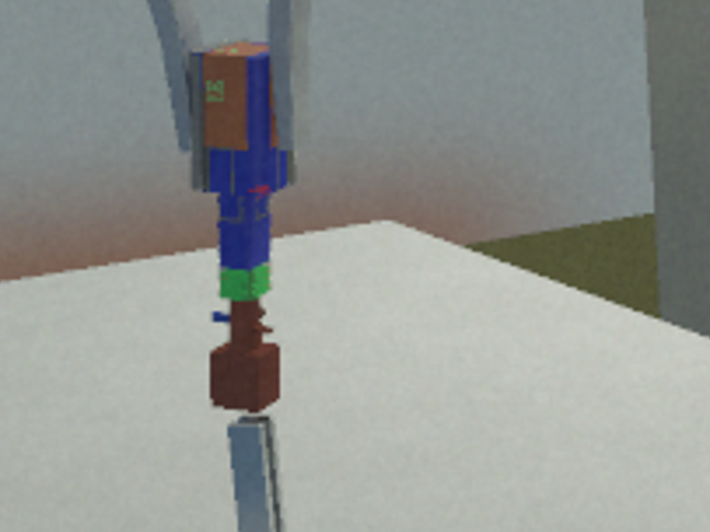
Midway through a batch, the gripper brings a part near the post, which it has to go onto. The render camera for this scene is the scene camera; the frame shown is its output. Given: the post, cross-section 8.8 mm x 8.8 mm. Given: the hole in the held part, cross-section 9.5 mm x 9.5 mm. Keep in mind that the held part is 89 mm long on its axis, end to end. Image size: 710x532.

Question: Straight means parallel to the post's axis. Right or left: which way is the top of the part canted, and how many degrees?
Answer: Right, 5 degrees

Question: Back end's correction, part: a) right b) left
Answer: b

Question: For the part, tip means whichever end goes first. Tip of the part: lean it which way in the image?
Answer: Right
